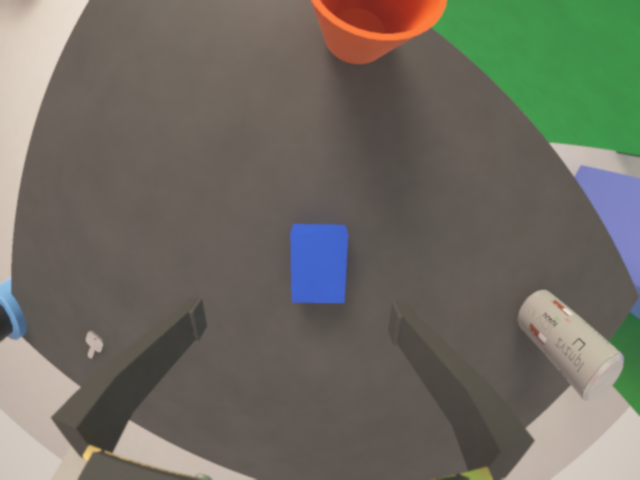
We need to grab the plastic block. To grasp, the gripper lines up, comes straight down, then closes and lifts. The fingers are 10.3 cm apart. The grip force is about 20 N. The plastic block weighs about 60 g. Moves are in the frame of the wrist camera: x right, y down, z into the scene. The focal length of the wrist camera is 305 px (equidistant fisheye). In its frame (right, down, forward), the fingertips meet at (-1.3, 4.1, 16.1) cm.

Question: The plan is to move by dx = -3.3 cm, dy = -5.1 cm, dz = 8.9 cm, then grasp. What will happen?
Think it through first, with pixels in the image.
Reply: Open fingertips: (205, 227) and (326, 228)
Their height above the table: 0.6 cm
Way in: a finger hits the plastic block at (329, 233).
Answer: A finger hits the plastic block on the way in.
